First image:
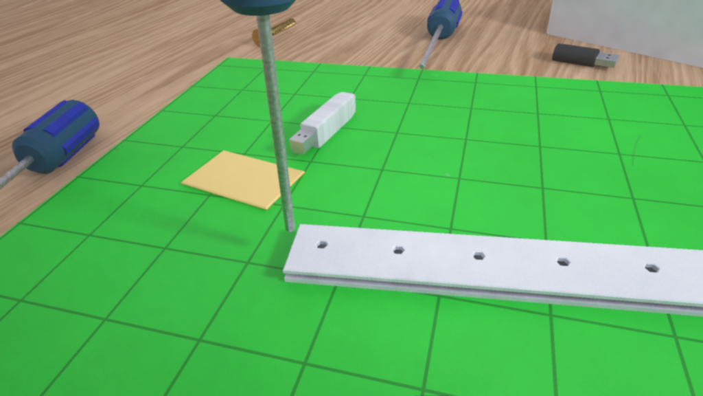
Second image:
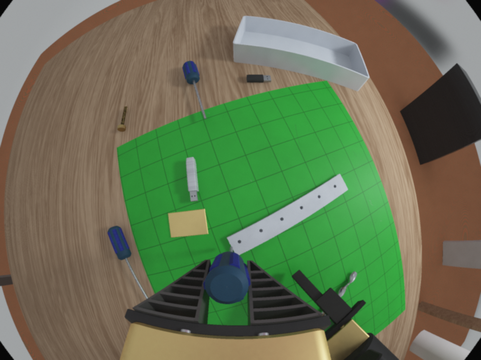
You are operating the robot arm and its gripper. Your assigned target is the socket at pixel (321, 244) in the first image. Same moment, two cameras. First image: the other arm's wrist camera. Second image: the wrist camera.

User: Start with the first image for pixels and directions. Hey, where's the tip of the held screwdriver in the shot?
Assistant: (290, 229)
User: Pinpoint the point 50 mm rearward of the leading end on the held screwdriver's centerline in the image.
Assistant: (274, 102)
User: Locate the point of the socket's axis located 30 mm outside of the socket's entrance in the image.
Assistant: (314, 177)
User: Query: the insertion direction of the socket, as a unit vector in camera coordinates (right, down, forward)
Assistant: [0.04, 0.80, 0.60]
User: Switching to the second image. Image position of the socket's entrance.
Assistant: (239, 241)
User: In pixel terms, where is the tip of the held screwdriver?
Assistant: (231, 247)
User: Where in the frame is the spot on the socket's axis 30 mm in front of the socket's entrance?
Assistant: (239, 245)
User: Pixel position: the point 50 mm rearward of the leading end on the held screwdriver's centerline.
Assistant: (230, 256)
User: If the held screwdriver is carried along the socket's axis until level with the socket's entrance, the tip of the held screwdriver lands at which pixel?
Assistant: (231, 246)
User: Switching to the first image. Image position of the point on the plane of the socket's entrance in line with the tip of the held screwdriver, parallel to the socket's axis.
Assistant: (292, 244)
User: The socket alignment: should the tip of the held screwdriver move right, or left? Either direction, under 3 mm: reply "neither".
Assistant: Right
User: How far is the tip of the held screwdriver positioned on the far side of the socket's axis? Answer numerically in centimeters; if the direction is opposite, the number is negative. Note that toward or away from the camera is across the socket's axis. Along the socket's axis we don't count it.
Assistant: 0.22
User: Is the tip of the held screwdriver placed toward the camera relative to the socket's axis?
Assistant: No
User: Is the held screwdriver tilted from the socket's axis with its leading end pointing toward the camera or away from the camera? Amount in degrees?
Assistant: Away, 1°
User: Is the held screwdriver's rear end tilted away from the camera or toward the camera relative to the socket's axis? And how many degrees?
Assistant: Toward, 1°
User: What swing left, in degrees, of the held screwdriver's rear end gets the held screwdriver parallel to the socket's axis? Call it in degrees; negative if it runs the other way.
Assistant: 1
